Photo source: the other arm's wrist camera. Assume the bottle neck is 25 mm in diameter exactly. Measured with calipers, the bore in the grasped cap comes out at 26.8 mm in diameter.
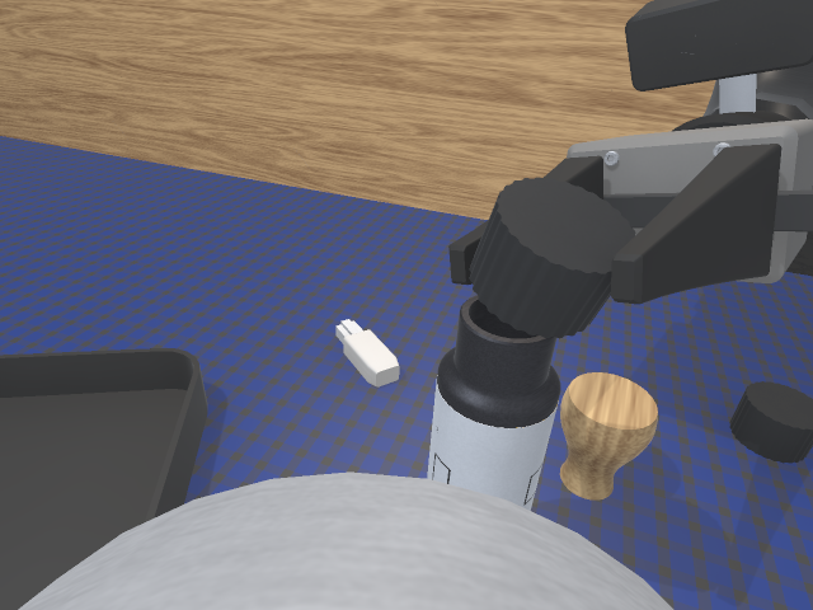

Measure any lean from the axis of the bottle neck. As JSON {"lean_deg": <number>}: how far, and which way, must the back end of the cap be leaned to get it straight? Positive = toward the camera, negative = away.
{"lean_deg": -13}
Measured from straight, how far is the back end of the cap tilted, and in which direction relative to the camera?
13°, toward the camera
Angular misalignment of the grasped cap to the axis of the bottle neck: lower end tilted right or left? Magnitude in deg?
Left, 13°
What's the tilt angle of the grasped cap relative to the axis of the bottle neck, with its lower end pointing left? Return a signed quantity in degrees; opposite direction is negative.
+13
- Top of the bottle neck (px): [509, 315]
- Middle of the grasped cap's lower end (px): [532, 286]
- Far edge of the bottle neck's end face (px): [513, 293]
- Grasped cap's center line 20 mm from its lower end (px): [566, 223]
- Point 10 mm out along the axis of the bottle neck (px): [515, 280]
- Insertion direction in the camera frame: [-0.04, 0.85, 0.52]
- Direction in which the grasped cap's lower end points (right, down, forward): [-0.20, 0.66, 0.72]
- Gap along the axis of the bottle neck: 8 mm
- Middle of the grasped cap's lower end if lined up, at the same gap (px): [514, 286]
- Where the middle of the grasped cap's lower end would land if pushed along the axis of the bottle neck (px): [526, 315]
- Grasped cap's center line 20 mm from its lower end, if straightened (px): [547, 209]
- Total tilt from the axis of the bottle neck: 18°
